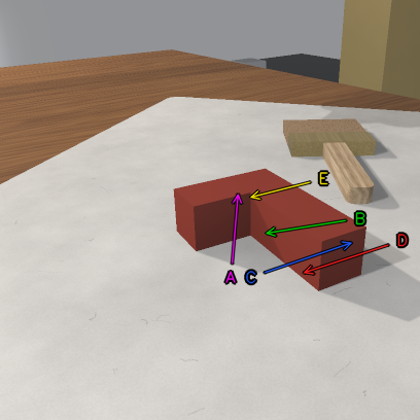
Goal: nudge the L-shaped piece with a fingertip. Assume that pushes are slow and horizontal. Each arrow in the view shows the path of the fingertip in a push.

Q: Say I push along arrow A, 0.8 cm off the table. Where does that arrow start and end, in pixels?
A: From (232, 263) to (238, 194)

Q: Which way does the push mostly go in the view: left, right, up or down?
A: up

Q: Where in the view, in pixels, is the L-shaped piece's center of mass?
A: (266, 218)

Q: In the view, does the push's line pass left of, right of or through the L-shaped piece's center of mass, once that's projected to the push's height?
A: Left of it

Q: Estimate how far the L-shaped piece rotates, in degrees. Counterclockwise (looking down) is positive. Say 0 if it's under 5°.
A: -44
